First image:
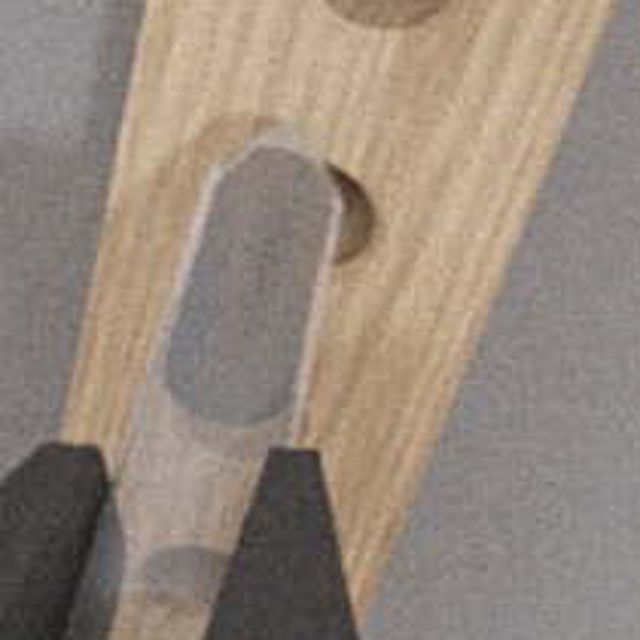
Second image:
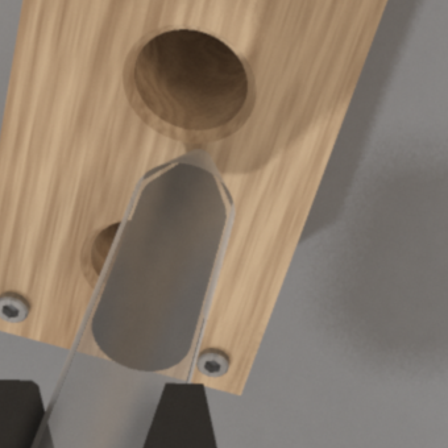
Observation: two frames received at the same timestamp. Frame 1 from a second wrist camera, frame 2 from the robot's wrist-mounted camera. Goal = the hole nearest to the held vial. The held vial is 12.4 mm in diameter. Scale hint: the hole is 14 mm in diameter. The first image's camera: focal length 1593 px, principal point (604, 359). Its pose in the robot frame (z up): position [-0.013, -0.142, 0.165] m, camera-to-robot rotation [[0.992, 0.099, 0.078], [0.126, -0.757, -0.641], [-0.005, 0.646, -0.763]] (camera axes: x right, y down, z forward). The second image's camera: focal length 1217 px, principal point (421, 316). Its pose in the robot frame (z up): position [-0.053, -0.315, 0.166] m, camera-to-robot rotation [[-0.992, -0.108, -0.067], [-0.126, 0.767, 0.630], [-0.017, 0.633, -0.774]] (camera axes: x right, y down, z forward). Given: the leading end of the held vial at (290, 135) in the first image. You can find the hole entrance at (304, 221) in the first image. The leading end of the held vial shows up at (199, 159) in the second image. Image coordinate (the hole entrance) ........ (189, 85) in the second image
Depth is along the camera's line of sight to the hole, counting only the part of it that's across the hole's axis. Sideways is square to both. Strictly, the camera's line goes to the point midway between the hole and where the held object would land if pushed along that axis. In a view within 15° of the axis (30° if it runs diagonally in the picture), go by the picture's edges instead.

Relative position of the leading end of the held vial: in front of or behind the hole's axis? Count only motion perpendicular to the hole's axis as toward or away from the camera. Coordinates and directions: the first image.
In front
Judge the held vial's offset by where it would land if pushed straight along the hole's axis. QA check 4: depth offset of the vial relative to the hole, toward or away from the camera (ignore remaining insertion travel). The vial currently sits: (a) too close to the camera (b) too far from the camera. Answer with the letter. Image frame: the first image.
a
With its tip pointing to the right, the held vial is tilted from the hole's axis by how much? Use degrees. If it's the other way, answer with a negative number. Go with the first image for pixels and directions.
-1
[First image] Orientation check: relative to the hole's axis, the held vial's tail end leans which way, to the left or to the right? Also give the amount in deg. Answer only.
Right, 1°
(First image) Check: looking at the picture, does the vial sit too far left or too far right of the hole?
Too far left
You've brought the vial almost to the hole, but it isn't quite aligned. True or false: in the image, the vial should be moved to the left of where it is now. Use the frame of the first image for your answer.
False
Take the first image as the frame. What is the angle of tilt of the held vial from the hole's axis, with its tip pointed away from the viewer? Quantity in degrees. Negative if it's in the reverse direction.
-1
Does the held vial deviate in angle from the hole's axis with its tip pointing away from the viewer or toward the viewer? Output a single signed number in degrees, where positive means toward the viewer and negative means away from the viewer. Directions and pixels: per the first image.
1
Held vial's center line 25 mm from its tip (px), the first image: (249, 297)
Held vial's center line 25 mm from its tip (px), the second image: (161, 274)
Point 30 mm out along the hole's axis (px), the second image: (142, 226)
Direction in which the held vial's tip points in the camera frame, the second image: [0.03, -0.62, 0.78]
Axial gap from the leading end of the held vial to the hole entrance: 0.2 mm
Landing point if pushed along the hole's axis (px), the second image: (199, 158)
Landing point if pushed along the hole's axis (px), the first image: (290, 134)
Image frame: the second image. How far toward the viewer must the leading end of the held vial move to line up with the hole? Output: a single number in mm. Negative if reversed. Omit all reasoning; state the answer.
9.7
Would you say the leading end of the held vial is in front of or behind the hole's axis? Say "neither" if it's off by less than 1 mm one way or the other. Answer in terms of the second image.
Behind
